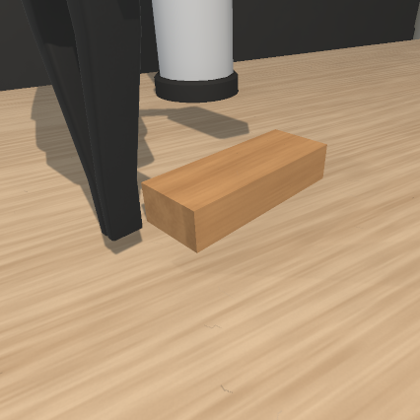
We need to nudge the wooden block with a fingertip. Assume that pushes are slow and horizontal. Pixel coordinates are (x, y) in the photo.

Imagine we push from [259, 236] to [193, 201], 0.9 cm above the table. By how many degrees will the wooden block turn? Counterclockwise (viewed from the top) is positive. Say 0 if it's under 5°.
-27

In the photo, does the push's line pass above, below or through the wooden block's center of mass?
Below it

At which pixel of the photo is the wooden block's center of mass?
[243, 180]
